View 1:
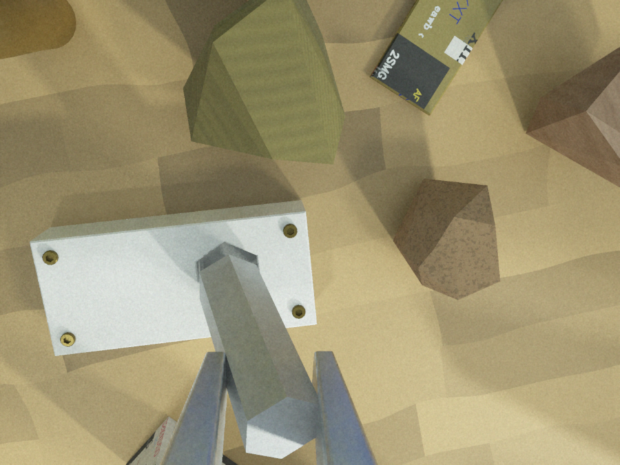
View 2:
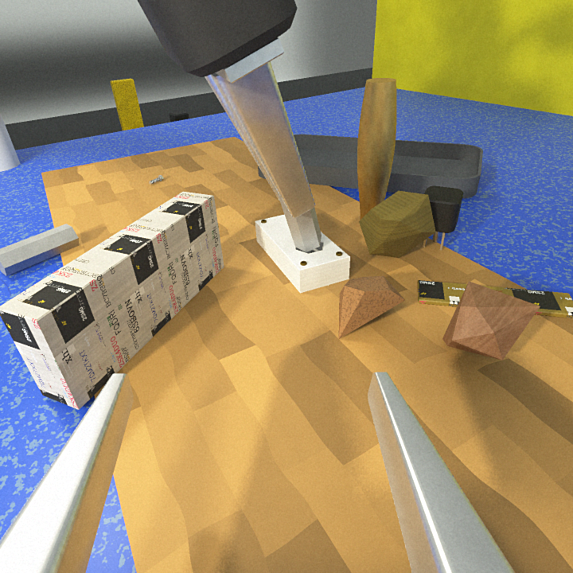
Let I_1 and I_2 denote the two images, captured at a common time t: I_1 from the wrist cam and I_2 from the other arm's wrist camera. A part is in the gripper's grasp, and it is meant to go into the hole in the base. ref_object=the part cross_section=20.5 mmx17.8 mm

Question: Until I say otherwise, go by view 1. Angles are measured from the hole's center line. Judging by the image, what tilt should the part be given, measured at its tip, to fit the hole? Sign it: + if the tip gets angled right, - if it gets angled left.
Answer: 17°

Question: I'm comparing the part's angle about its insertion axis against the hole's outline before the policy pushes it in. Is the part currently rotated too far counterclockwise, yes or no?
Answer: No.

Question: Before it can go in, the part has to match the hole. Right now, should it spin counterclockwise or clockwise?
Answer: counterclockwise

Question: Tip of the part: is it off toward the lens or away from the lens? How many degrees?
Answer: Toward the lens, 15°

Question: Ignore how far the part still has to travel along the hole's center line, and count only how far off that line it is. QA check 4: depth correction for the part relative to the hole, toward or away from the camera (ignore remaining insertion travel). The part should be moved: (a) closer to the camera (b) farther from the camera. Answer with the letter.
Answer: a

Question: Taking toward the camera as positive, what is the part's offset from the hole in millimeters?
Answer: -1 mm

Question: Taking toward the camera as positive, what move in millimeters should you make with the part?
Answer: 1 mm
